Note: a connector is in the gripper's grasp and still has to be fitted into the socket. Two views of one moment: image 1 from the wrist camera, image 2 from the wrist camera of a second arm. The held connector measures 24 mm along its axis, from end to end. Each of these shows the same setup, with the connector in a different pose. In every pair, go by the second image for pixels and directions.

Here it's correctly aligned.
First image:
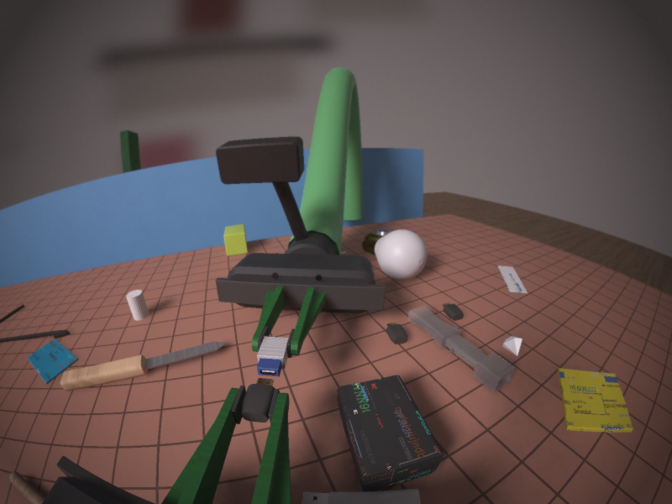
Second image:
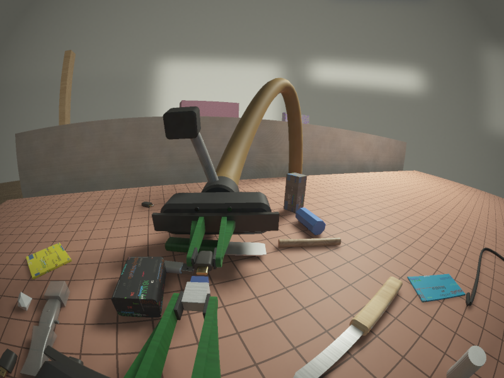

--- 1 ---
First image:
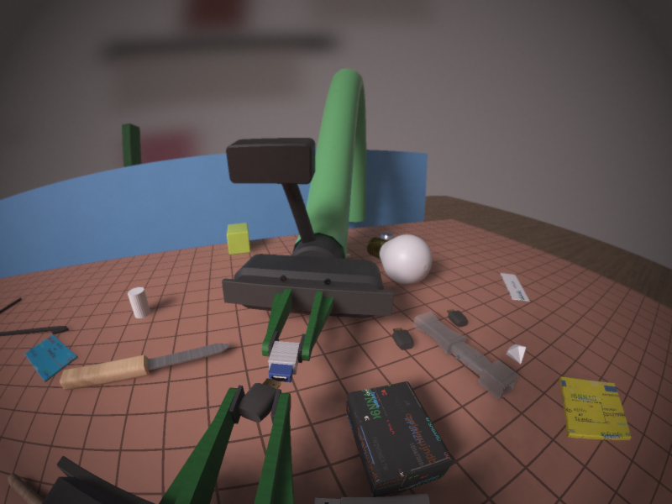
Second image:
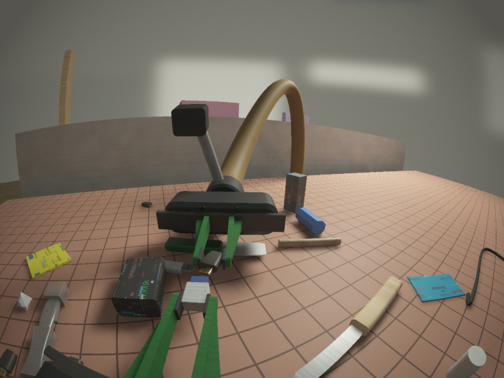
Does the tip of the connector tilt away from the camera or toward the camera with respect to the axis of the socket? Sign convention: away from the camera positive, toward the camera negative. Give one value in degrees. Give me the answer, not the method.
5
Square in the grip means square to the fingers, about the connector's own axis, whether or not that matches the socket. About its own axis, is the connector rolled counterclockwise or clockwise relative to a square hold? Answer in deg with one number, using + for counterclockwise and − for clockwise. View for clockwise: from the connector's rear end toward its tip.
0
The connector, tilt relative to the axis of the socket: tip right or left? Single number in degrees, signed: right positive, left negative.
-15
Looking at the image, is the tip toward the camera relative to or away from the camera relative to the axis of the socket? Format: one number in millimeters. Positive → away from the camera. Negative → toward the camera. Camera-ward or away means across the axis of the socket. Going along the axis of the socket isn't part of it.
-1.9
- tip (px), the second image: (204, 273)
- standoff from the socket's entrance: 3.9 mm

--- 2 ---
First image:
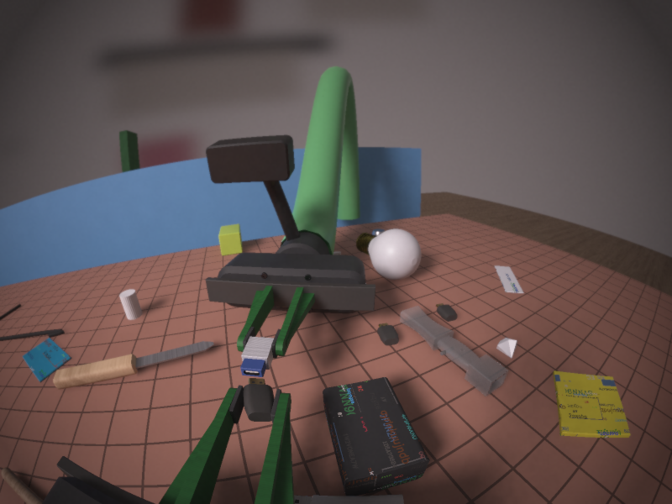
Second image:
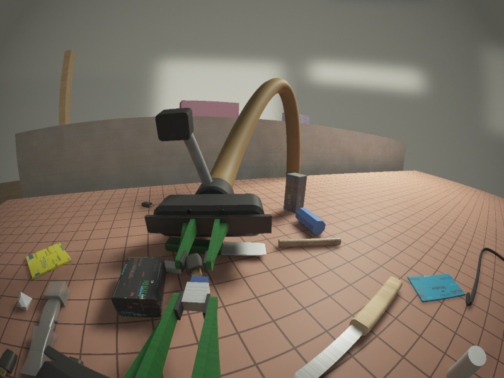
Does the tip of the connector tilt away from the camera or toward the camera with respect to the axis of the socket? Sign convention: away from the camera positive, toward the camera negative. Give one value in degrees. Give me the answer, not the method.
-6
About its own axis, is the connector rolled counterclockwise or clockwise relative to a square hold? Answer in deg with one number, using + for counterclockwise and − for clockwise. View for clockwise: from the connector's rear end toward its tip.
-14
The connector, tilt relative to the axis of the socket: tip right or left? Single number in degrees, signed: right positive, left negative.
17
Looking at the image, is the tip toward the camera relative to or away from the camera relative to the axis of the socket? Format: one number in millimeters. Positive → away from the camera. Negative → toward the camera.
2.0
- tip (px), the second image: (197, 276)
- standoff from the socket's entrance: 3.4 mm
